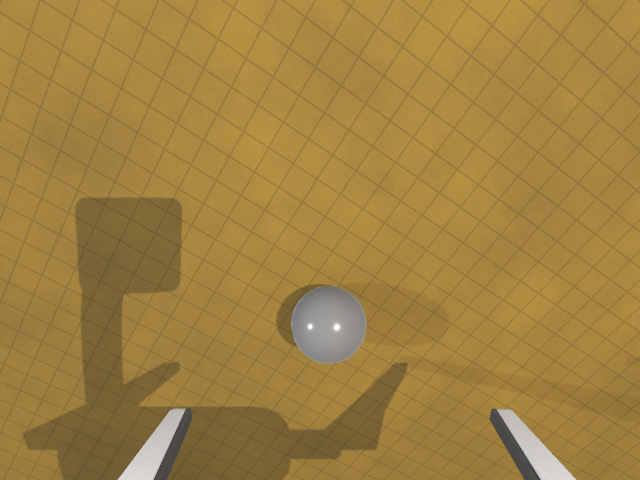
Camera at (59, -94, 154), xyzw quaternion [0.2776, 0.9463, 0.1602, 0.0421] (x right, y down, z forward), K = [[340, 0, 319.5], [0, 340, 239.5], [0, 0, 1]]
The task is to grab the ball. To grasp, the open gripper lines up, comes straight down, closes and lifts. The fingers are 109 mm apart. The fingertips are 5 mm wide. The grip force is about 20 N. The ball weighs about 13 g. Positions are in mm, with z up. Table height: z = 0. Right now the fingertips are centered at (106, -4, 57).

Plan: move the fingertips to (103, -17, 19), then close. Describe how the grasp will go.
It's held firmly, and lifts cleanly.

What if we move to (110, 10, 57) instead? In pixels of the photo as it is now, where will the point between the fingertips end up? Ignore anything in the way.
(352, 441)

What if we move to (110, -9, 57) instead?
(324, 410)

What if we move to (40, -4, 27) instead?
(471, 286)

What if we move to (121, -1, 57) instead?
(311, 436)

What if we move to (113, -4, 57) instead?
(323, 422)

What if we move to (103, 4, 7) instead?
(348, 341)

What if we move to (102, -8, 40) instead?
(340, 368)
